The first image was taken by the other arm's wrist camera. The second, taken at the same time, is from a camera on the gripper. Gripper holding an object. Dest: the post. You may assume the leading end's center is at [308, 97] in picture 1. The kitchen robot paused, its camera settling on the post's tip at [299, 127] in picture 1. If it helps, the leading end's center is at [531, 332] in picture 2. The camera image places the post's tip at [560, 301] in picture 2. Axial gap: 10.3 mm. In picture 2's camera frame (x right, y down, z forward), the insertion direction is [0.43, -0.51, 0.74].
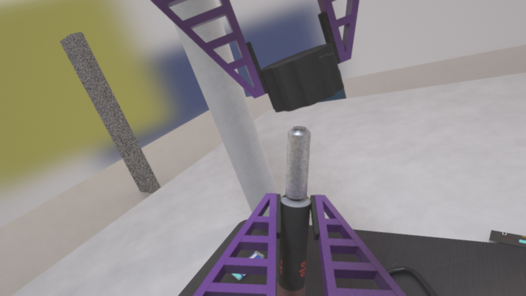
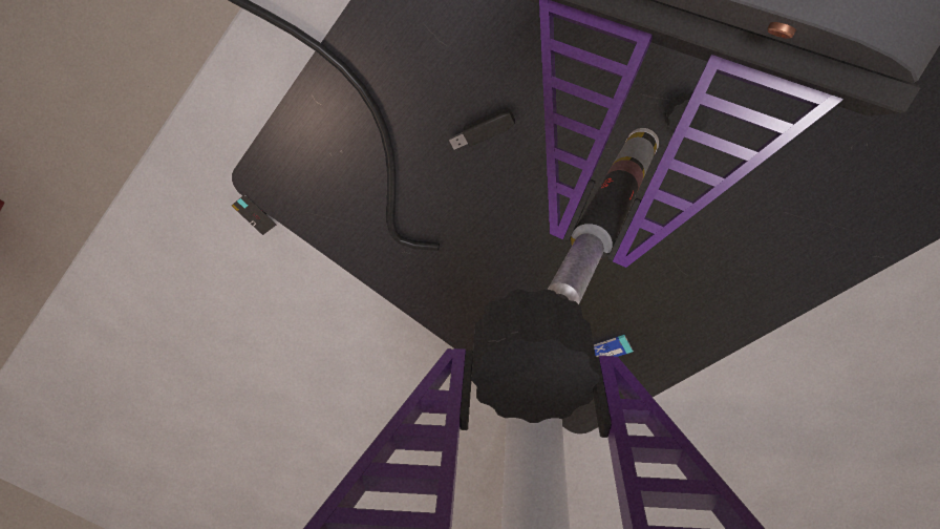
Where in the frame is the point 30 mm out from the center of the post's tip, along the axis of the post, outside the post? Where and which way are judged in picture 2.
[514, 390]

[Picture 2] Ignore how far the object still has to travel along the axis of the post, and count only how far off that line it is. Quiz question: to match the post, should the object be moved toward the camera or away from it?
Toward it

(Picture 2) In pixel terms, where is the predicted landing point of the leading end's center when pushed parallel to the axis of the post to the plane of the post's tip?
[546, 305]

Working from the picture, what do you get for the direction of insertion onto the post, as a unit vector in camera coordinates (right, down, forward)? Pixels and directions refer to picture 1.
[-0.02, 0.96, 0.28]

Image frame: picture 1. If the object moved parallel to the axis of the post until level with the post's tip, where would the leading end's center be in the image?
[306, 125]

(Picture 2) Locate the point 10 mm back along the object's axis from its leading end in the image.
[533, 365]

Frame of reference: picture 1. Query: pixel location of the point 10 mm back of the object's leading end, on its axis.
[298, 70]

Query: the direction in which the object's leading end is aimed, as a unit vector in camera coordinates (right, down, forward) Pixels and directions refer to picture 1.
[0.36, 0.89, 0.30]

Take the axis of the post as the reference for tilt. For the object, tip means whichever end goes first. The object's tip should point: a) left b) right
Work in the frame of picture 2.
b

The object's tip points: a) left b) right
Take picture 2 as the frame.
a

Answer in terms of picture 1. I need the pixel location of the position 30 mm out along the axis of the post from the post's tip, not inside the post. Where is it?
[304, 38]

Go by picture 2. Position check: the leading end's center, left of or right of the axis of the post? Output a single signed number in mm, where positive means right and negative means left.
-2.5

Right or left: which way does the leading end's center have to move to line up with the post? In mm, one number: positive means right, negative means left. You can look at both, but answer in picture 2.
2.5

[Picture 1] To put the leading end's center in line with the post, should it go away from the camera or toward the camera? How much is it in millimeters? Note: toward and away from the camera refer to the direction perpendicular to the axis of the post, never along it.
Toward, 3.4 mm
